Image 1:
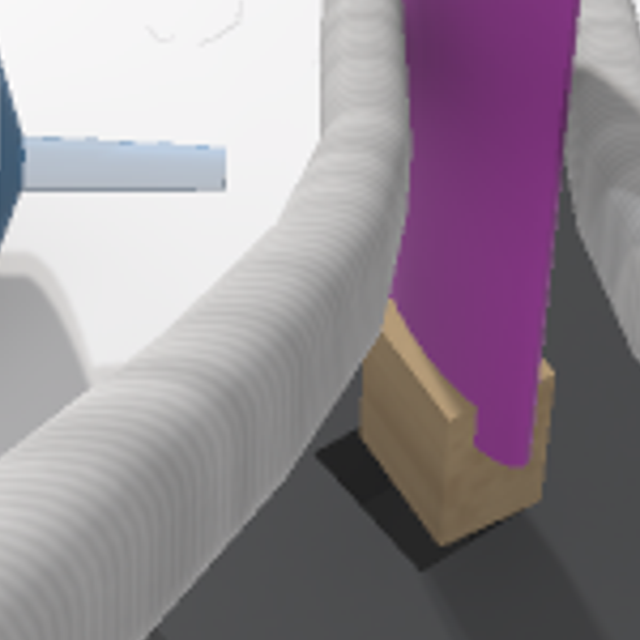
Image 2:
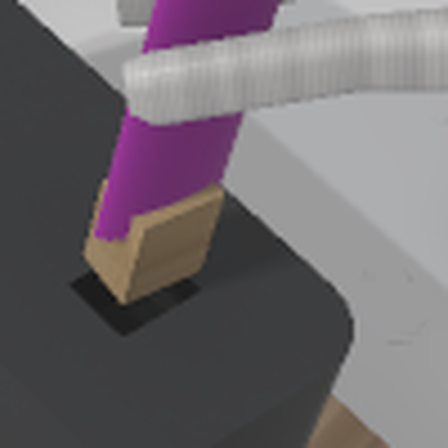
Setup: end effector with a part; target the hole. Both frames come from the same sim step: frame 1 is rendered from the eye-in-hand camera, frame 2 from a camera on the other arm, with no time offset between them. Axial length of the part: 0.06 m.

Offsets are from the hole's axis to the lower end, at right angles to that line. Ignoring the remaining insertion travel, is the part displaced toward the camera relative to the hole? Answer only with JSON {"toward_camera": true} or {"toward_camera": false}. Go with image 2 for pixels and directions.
{"toward_camera": false}
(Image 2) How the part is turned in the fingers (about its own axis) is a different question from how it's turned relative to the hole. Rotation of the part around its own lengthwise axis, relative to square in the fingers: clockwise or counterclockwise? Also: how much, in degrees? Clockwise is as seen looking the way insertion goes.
Counterclockwise, 30 degrees
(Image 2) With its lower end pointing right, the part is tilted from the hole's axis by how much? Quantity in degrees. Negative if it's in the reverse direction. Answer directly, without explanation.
0
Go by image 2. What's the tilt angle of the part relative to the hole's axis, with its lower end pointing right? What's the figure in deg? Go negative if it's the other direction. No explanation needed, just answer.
0
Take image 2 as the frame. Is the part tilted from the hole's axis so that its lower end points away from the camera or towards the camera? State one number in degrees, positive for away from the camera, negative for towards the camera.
2
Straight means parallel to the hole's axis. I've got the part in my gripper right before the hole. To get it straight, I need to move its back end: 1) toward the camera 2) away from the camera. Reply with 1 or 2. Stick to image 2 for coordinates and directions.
2
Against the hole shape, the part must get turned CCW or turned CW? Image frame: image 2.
CCW
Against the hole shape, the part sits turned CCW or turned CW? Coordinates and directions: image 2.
CW
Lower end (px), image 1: [449, 472]
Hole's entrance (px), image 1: [420, 479]
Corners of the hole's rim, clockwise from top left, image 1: [312, 453], [419, 392], [528, 506], [420, 572]
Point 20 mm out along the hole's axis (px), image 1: [447, 230]
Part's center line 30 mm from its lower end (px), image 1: [479, 62]
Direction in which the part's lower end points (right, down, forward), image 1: [-0.02, 0.73, 0.68]
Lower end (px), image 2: [141, 265]
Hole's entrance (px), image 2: [134, 287]
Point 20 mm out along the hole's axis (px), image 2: [182, 132]
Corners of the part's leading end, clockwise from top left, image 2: [85, 258], [159, 226], [196, 272], [122, 305]
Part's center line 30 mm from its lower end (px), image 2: [211, 27]
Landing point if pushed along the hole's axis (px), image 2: [138, 274]
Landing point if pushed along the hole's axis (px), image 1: [447, 487]
